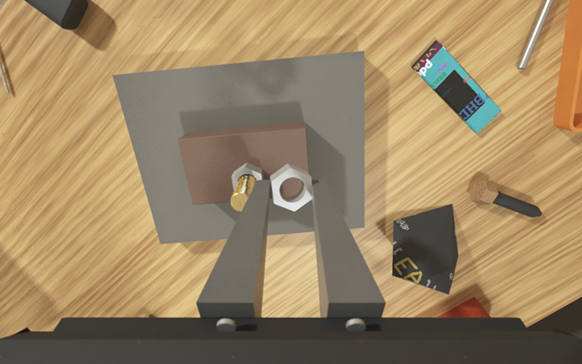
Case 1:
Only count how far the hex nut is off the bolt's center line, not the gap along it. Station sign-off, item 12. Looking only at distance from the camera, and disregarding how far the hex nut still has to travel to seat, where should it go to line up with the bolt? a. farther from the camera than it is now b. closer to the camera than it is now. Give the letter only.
a

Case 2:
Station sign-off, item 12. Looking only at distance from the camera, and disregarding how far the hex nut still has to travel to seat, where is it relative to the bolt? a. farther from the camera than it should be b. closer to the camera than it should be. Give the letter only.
b

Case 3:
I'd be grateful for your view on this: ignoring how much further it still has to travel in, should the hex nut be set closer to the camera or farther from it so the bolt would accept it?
farther

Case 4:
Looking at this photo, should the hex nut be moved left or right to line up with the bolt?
It should be moved left.

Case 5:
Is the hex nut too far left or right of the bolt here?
right

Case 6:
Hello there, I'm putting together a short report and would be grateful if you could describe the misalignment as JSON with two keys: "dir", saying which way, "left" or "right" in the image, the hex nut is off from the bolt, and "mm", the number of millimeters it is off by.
{"dir": "right", "mm": 24}

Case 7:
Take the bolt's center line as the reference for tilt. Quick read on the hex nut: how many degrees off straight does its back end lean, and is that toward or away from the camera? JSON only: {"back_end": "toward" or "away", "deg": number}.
{"back_end": "toward", "deg": 7}

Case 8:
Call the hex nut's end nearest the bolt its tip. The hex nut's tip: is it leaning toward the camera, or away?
away

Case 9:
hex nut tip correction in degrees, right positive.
6
